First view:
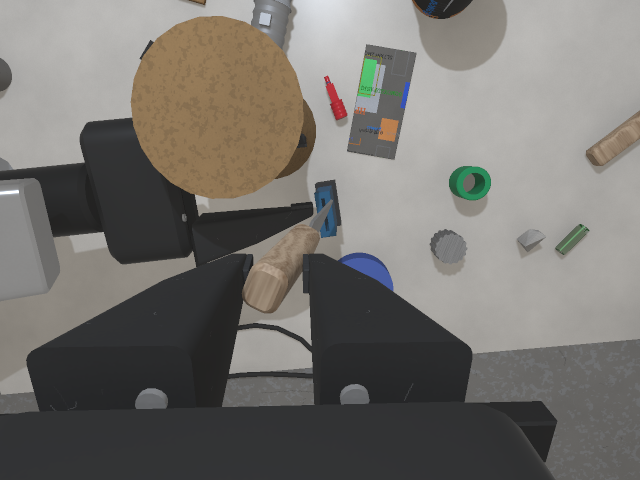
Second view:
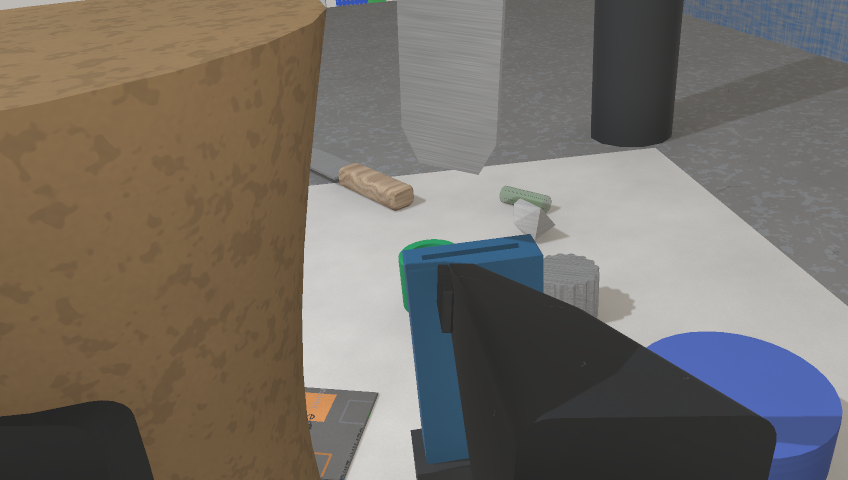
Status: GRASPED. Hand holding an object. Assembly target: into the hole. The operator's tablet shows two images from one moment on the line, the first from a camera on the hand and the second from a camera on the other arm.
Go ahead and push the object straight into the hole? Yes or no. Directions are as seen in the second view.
No. Tilt the object's rear end 4° to the left and 8° away from the viewer, pivoting on its tip. Twist it 33° anticlockwise, as seen from its rear end. Move the object 3.7 mm to the right and 2.0 mm toward the viewer. Then guide it straight in.

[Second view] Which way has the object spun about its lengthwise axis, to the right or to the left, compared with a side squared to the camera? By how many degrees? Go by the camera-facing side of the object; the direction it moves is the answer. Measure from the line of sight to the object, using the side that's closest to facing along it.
24° left

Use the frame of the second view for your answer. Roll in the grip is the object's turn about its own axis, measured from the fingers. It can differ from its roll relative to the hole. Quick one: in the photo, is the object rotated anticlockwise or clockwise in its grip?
It's rotated clockwise in its grip.

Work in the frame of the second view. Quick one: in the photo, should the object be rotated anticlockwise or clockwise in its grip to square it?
It should be rotated anticlockwise in its grip.
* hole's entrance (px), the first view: (325, 214)
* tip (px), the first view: (327, 213)
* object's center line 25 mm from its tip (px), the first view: (319, 222)
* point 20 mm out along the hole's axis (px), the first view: (324, 219)
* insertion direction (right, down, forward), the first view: [0.05, -0.20, 0.98]
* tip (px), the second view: (448, 167)
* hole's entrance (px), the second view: (470, 251)
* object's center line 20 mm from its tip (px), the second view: (449, 80)
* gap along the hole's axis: 19.9 mm
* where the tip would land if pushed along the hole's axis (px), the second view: (454, 248)
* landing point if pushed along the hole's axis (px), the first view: (328, 209)

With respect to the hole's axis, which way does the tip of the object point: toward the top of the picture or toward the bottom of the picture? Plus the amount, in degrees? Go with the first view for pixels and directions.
4° up

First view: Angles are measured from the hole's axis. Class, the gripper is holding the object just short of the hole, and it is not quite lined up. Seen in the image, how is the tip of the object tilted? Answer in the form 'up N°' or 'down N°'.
up 4°
